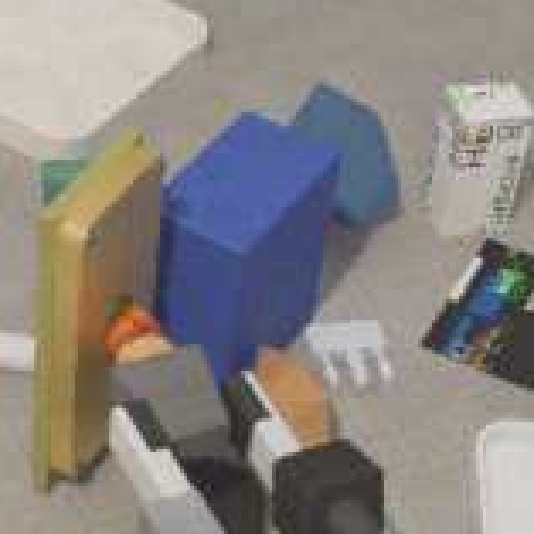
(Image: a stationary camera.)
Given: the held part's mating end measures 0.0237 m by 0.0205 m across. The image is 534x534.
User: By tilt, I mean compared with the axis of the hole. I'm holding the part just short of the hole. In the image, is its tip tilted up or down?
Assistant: Up

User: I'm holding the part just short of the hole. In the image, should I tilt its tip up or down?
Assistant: Down

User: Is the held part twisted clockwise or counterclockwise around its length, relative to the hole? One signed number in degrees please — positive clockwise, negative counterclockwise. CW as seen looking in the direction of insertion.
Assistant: 0

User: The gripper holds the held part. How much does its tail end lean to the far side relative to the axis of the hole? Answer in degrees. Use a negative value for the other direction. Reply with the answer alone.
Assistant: -24

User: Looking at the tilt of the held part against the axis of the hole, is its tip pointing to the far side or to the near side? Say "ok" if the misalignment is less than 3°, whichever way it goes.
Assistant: Far side

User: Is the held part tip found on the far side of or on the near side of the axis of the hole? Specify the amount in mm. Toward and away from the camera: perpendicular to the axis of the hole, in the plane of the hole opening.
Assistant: Can't tell exactly from this view: probably between 5.0 mm to the near side and 11.0 mm to the far side. A closer look or another angle would help.

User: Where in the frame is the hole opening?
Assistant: [118, 322]

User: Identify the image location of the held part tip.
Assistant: [129, 330]

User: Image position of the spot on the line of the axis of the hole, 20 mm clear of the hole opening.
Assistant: [166, 343]

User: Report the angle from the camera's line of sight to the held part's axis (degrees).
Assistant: 52

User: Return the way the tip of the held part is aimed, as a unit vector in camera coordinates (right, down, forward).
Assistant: [-0.46, -0.73, 0.50]

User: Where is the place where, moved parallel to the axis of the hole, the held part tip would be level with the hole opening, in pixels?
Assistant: [115, 325]
